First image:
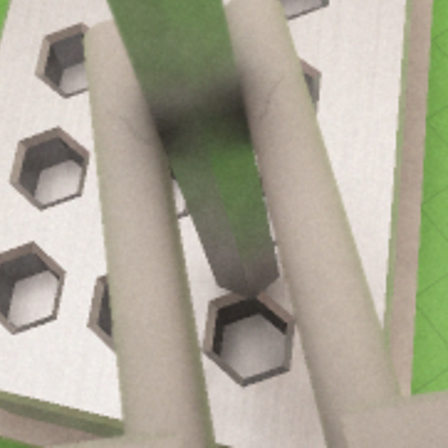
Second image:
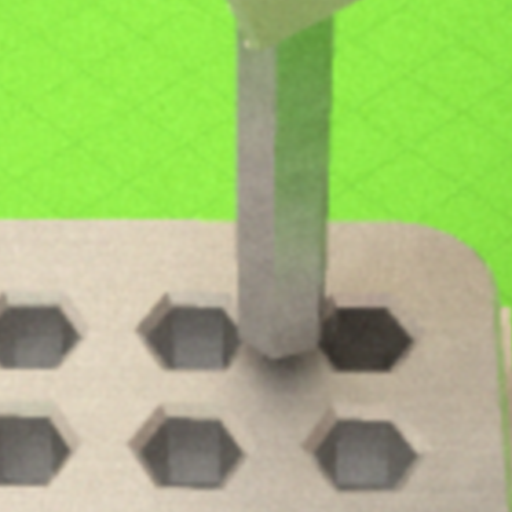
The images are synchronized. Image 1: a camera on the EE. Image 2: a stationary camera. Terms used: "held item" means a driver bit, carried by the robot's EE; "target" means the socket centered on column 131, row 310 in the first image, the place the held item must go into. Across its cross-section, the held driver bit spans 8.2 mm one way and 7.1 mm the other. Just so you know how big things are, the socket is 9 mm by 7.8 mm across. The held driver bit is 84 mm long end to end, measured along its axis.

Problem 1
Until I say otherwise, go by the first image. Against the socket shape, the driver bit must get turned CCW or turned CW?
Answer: CW
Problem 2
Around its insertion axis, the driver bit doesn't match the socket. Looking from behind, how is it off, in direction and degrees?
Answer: Counter-clockwise by 20°
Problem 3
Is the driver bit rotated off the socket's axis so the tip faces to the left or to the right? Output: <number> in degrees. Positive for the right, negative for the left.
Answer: 0
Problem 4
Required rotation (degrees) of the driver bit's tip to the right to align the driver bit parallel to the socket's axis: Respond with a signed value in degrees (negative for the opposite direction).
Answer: 0
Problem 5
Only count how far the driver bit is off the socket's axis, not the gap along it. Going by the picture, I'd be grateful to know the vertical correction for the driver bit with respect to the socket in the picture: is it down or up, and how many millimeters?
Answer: Down, 4 mm
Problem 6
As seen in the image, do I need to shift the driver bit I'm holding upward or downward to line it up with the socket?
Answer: downward
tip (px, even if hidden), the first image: [244, 264]
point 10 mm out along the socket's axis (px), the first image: [117, 289]
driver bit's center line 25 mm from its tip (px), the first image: [225, 197]
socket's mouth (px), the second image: [365, 447]
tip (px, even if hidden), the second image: [281, 329]
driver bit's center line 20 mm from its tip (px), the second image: [283, 163]
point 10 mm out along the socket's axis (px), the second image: [370, 368]
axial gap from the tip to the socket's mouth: 2 mm
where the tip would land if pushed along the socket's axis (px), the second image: [280, 341]
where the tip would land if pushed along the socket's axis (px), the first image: [245, 267]
